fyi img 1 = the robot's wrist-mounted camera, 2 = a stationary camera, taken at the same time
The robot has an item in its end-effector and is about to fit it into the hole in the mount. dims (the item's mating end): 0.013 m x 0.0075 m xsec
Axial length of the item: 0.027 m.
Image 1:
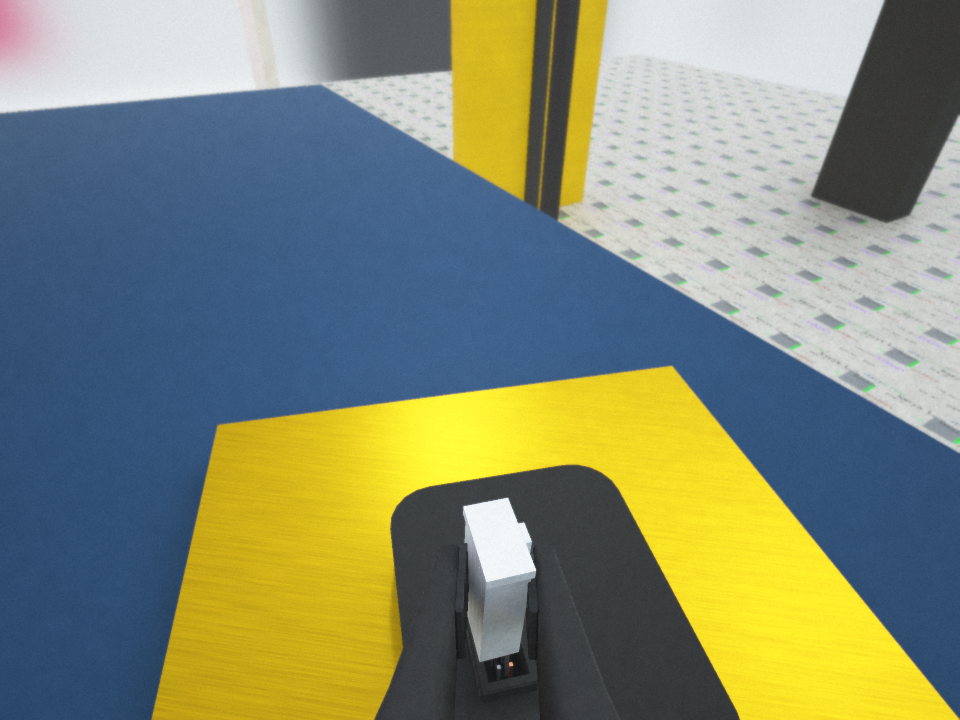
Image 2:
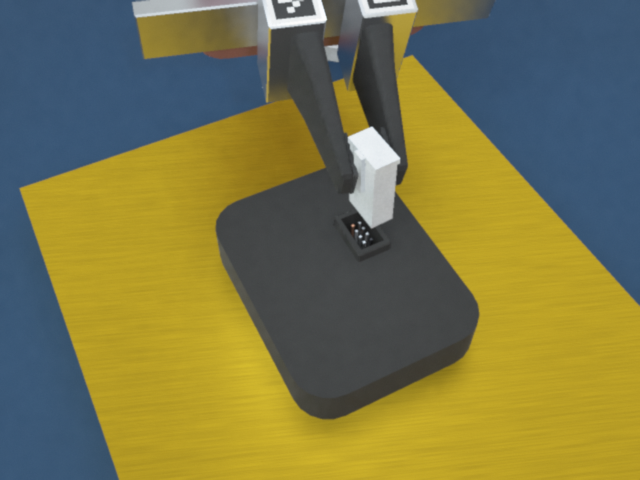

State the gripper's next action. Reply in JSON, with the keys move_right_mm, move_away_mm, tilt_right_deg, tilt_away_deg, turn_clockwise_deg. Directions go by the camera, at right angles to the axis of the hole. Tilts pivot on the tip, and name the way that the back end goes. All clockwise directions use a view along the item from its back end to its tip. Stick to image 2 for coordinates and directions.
{"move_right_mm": -2.1, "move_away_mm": -1.4, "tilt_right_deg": 1, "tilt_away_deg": 0, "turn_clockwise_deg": 3}

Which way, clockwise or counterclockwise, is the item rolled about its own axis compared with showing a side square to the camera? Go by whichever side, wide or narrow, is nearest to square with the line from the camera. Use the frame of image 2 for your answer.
counterclockwise

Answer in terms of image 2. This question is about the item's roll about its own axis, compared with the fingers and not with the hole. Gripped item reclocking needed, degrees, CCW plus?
-16°

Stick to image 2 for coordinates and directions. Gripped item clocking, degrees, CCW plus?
+16°
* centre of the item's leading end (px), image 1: (489,624)
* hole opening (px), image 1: (500,643)
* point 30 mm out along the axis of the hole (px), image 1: (507,555)
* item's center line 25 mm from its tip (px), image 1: (497,545)
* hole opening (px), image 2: (362,229)
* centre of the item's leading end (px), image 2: (370,209)
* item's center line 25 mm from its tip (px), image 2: (373,153)
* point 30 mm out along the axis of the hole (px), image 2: (367,164)
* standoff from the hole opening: 8.4 mm
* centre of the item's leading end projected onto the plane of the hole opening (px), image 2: (369,226)
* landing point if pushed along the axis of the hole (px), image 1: (488,646)
